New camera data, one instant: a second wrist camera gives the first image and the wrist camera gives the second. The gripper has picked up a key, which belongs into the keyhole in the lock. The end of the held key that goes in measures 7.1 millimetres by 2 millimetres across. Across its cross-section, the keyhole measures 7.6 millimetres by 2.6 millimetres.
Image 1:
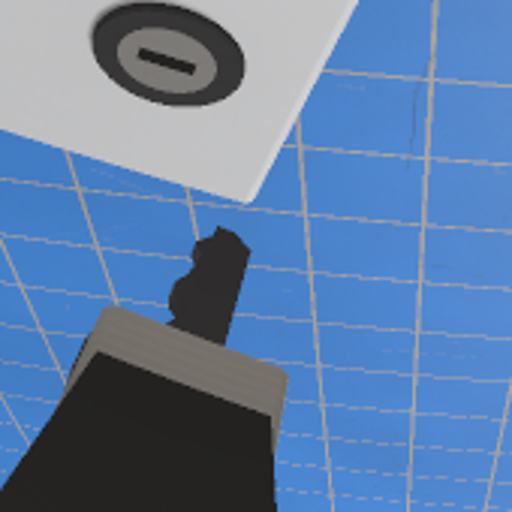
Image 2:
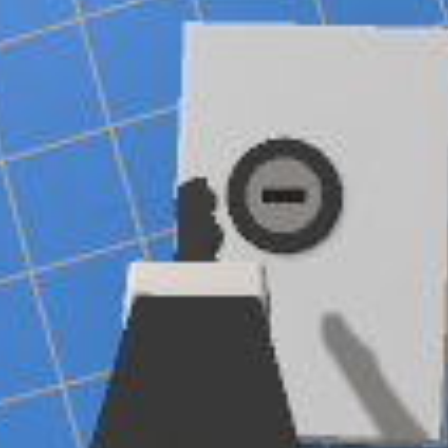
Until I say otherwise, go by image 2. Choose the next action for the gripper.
Swing the key's rear end 6 deg to the left and 33 deg toward the top of the picture, pivoting on its tip. Move the key 11.7 mm to the right. Then guide it straight in.
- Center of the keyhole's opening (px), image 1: (166, 61)
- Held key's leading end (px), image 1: (223, 236)
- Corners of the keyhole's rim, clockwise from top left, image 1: (140, 46), (197, 64), (192, 75), (136, 58)
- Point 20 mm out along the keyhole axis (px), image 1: (133, 191)
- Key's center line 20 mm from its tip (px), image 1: (197, 315)
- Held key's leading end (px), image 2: (199, 183)
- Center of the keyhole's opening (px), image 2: (283, 195)
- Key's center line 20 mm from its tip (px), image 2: (199, 247)
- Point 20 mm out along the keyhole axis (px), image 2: (275, 183)
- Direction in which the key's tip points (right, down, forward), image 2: [0.00, -0.44, 0.90]
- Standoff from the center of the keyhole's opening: 22.9 mm
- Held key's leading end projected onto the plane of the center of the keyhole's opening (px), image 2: (216, 196)
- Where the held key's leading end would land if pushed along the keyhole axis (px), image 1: (254, 84)
